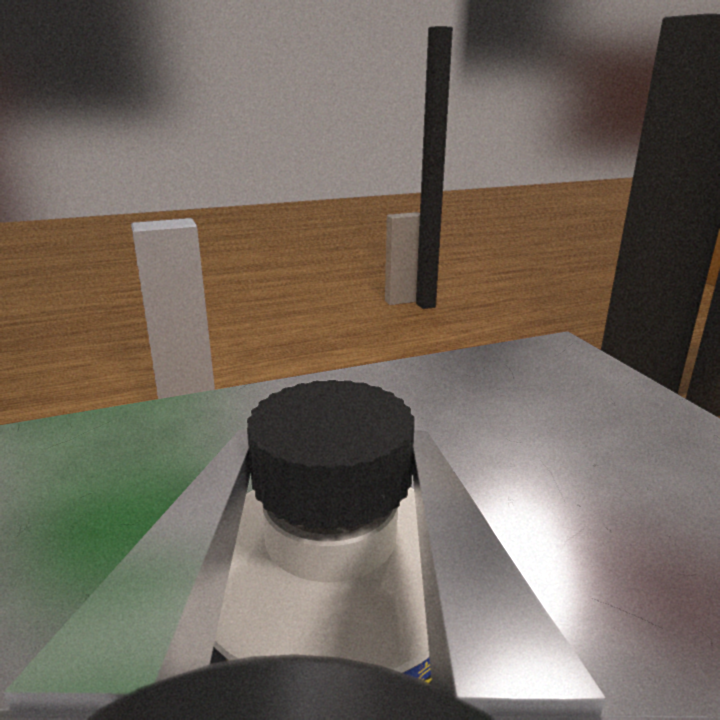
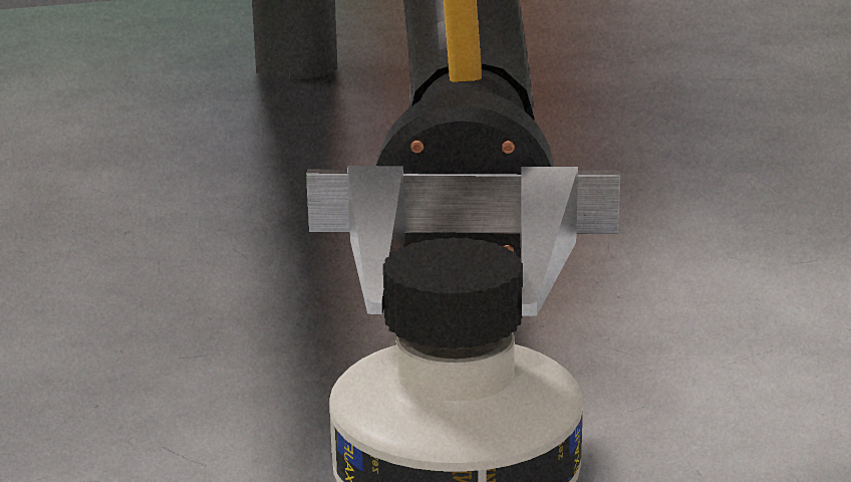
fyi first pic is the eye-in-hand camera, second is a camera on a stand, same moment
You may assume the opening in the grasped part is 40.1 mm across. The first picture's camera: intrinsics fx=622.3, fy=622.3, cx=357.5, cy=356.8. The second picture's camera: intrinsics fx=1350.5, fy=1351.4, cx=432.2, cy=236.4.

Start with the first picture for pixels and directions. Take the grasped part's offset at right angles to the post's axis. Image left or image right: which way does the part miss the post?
Image right

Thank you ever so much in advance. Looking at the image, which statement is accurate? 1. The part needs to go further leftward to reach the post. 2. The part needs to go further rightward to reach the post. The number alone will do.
1

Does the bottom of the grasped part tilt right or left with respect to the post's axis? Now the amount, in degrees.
right, 0.1°
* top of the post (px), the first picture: (330, 496)
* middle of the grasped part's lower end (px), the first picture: (332, 475)
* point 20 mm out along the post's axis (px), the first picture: (329, 436)
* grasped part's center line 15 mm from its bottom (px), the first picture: (331, 429)
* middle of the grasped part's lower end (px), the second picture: (453, 317)
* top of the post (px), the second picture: (455, 336)
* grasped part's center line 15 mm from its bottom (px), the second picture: (452, 274)
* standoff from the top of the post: 6.9 mm
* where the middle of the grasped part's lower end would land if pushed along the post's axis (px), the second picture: (453, 336)
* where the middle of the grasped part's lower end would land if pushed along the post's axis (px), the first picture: (332, 495)

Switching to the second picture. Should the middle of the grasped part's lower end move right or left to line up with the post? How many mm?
right, 0.6 mm
